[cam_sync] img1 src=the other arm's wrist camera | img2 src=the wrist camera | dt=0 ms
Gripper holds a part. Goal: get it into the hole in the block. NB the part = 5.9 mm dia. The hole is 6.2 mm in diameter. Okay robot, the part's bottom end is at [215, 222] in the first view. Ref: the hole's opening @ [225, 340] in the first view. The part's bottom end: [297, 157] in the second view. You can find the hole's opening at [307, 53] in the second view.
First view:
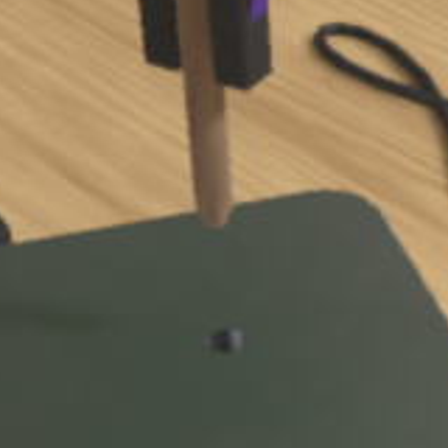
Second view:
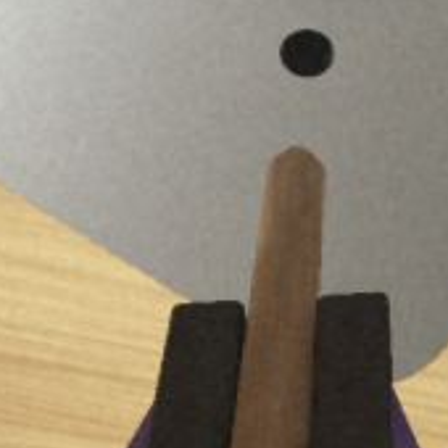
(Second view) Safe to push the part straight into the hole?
Yes. It's lined up and straight, so push it straight in.
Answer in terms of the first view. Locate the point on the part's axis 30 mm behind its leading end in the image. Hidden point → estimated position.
[200, 45]
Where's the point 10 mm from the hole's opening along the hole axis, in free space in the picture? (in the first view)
[221, 290]
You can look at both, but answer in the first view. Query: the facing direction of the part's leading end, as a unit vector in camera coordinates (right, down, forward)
[-0.02, 0.76, 0.65]
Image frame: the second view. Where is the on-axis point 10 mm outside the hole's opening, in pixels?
[303, 96]
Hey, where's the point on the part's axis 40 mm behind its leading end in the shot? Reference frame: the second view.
[272, 431]
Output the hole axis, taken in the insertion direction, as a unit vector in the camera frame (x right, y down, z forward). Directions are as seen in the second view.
[-0.09, -0.44, 0.89]
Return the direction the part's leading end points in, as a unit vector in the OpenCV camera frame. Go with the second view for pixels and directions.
[-0.08, -0.44, 0.89]
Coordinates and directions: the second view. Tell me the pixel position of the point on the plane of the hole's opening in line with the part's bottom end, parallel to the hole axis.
[306, 53]
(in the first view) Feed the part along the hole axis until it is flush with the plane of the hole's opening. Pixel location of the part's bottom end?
[226, 340]
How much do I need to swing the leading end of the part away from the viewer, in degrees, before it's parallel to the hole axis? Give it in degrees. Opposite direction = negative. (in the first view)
-0.2
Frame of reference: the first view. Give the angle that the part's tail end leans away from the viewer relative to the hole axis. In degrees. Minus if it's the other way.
-0.2
